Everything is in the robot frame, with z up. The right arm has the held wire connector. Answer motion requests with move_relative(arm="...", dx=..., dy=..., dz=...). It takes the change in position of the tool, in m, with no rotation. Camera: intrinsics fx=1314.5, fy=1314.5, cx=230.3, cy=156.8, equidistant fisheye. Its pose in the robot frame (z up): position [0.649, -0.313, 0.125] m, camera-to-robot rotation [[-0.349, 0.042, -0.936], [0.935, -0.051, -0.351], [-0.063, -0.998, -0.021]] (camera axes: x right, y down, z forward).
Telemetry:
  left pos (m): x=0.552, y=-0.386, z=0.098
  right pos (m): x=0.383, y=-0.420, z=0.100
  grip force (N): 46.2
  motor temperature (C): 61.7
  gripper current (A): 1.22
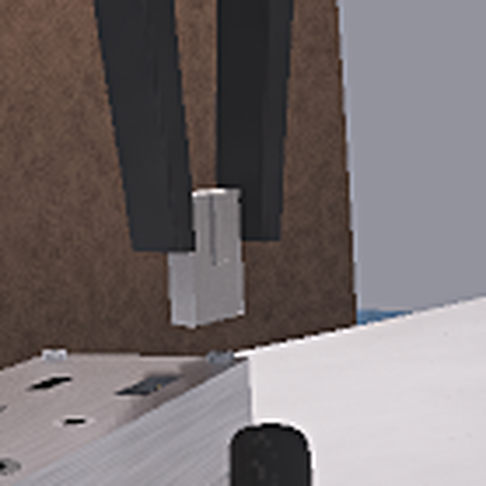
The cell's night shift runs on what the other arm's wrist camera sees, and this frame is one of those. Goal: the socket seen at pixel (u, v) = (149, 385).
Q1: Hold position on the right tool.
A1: move_relative(arm="right", dx=0.000, dy=0.000, dz=0.000)
